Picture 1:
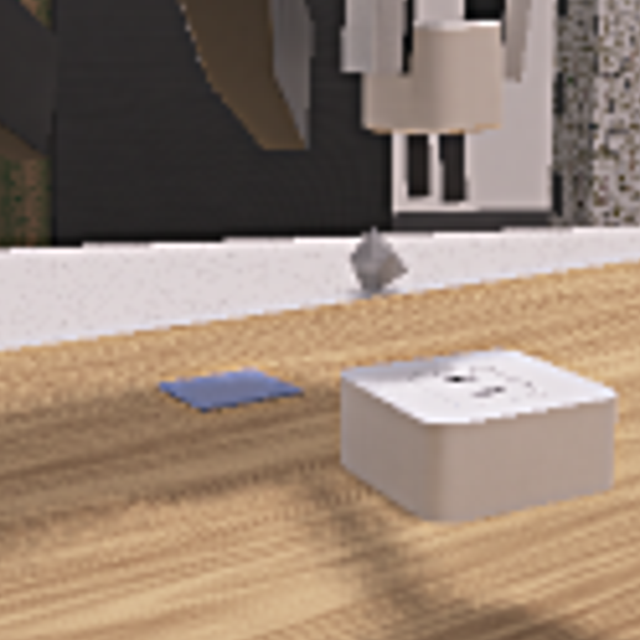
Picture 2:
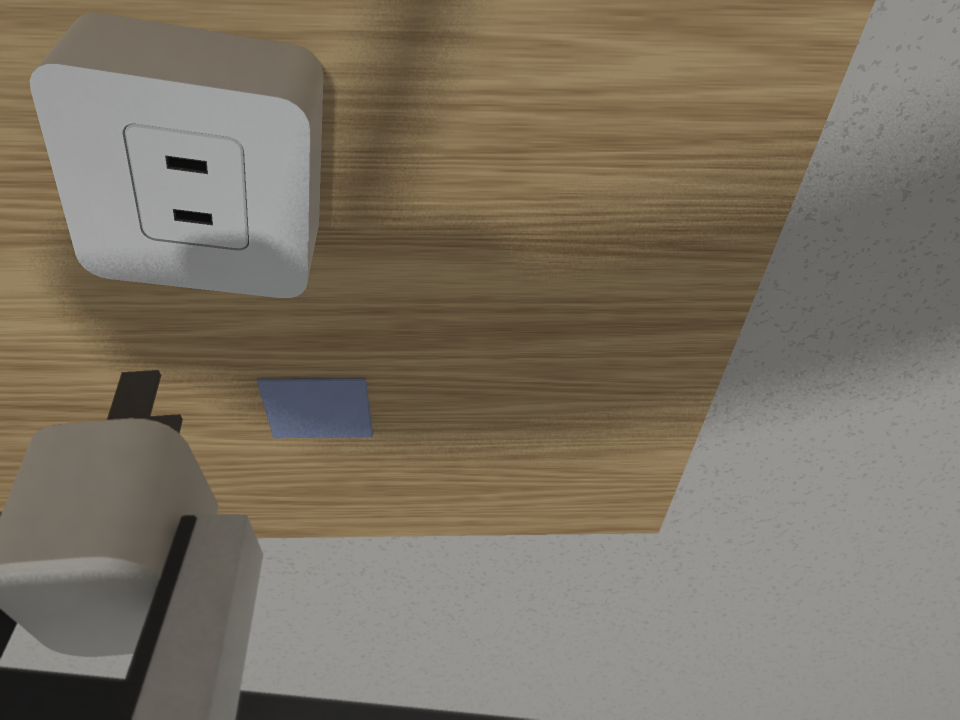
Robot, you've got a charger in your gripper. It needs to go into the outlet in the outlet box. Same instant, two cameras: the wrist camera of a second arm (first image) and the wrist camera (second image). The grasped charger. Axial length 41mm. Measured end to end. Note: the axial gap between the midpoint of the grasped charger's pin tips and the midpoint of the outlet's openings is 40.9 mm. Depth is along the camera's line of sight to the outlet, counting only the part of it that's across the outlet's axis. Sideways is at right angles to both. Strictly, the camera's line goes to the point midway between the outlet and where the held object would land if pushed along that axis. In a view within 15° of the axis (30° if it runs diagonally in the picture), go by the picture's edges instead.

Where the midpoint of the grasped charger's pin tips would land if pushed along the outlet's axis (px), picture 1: [434, 370]
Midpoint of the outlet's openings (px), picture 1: [474, 385]
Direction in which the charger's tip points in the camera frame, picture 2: [-0.09, -0.74, 0.66]
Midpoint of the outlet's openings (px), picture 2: [190, 191]
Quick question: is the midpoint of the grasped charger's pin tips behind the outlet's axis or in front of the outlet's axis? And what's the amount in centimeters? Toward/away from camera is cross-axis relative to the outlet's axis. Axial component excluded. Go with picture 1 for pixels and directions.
Behind, 1.29 cm
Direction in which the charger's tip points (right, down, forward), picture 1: [0.02, 0.98, 0.17]
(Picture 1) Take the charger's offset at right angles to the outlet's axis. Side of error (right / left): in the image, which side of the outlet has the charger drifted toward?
Left
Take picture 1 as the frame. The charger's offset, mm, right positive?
-9.4 mm
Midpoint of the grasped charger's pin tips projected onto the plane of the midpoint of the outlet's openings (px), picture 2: [204, 253]
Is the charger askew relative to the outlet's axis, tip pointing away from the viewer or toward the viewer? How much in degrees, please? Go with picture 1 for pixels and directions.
Away, 1.1°
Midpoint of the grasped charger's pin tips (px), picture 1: [436, 200]
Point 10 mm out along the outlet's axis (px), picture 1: [474, 343]
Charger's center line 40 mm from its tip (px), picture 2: [96, 607]
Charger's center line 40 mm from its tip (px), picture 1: [430, 28]
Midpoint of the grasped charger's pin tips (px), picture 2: [154, 395]
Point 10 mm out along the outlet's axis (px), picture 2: [177, 221]
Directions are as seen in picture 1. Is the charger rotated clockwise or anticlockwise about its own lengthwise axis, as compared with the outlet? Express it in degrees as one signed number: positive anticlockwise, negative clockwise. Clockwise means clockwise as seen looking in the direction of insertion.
+10.3
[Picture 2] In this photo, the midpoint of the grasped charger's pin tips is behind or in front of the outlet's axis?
Behind
